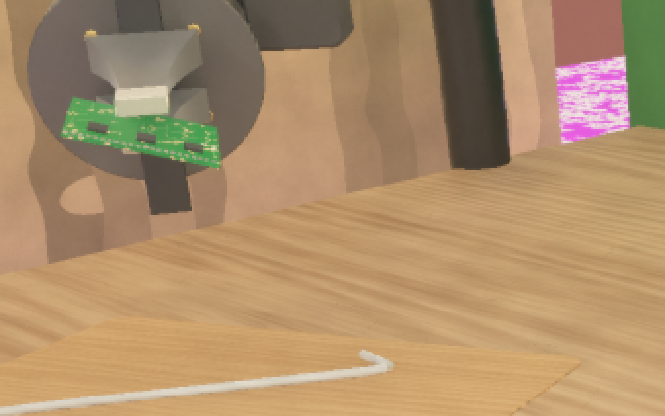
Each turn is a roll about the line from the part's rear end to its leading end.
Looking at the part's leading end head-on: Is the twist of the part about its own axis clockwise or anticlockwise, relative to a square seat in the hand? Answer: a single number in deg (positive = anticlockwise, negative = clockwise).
-19
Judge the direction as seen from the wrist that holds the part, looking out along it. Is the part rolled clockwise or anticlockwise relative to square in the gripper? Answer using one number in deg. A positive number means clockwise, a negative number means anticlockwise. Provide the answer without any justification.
-19
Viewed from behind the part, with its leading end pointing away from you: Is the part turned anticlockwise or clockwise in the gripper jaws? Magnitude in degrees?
19 deg anticlockwise
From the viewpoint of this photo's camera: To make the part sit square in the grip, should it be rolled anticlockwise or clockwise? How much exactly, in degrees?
19 deg anticlockwise
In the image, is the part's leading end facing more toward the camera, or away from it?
Toward
